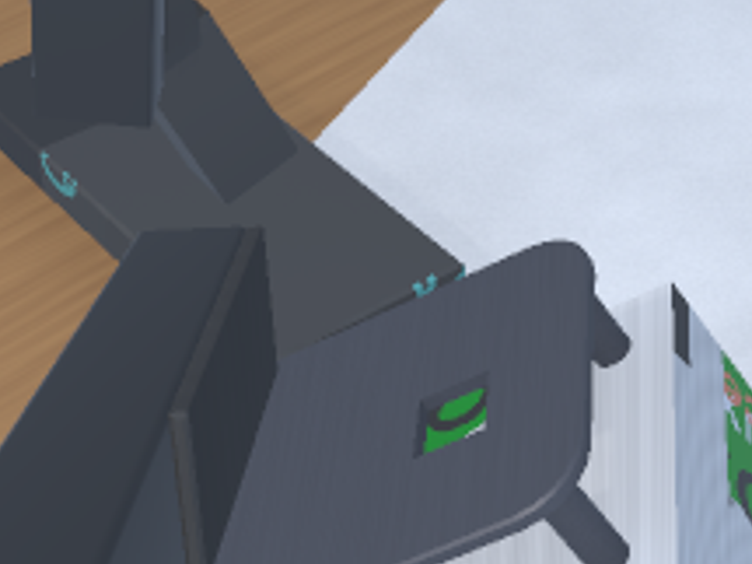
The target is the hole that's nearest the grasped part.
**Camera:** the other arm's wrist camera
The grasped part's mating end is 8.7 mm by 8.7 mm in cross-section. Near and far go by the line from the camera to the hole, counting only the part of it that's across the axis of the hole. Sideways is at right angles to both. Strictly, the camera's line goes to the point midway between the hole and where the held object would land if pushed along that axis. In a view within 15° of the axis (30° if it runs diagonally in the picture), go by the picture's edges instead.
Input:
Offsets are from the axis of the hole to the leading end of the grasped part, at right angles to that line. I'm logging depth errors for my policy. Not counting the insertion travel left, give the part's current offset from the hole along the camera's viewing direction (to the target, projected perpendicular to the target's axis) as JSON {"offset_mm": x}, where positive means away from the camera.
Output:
{"offset_mm": -7.8}
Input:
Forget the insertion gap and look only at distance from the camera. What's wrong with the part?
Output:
Too close to the camera.
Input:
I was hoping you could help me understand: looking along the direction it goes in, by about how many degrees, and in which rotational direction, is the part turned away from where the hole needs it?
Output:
34° counterclockwise
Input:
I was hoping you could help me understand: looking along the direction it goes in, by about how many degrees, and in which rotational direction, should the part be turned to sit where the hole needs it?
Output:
34° clockwise
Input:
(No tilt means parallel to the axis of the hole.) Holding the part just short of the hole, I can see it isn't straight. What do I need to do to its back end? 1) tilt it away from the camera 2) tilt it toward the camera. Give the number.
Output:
1
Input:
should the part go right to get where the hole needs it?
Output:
no
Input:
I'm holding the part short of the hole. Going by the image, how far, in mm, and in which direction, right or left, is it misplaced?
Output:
0.9 mm, right
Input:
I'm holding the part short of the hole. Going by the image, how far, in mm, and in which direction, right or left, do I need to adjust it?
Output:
0.9 mm, left
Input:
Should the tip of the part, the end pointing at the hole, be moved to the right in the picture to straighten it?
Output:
Yes
